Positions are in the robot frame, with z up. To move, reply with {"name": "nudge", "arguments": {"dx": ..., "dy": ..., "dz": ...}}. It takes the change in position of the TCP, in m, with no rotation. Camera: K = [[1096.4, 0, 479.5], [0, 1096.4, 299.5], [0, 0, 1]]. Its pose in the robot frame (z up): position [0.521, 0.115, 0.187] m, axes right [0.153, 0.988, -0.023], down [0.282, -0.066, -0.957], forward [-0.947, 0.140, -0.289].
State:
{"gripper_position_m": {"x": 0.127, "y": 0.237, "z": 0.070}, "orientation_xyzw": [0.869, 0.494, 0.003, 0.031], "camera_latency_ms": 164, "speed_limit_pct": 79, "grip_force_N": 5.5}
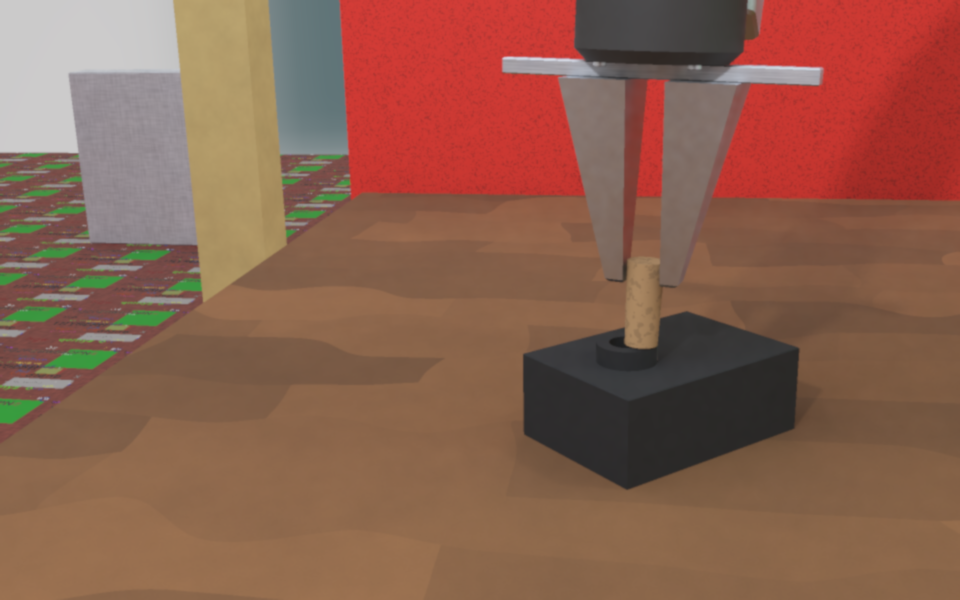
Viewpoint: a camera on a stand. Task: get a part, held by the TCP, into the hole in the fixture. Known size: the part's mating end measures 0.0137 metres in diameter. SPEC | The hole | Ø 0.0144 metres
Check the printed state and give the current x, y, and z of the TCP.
{"x": 0.127, "y": 0.237, "z": 0.070}
